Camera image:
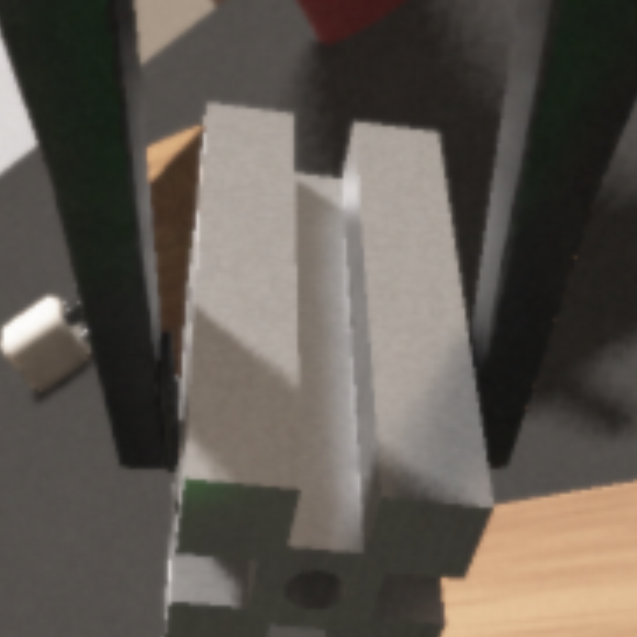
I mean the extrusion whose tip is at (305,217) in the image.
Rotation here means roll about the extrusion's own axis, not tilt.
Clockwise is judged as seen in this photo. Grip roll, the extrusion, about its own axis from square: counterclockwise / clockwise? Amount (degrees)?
Clockwise, 8°
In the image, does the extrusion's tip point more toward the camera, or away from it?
Away
